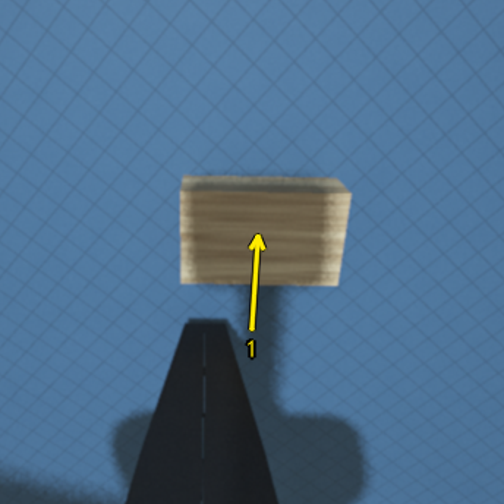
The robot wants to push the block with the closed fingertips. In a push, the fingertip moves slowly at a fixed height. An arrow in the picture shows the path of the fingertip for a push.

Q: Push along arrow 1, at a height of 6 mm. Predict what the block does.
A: It slides along with almost no turn.
